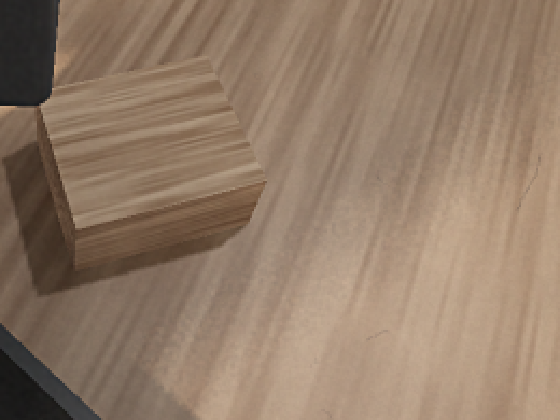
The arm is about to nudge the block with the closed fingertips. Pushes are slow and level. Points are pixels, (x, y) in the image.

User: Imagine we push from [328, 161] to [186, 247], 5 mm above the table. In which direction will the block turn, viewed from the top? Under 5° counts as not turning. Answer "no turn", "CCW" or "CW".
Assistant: CW
